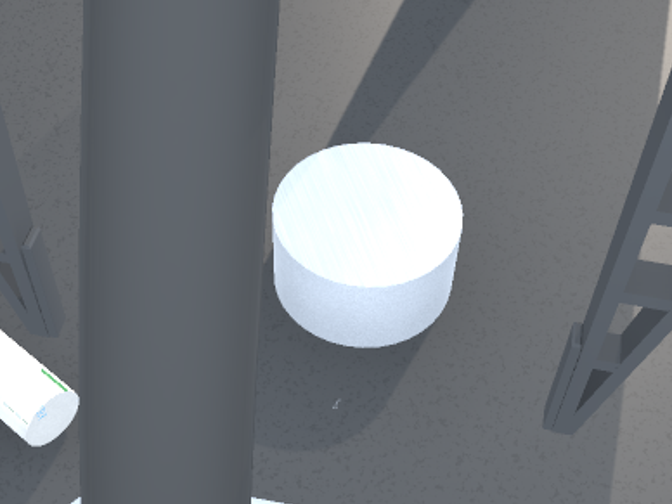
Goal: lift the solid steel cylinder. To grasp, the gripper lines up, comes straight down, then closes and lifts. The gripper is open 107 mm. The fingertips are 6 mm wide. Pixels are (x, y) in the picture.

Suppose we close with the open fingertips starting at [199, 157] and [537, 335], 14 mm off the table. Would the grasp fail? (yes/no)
no
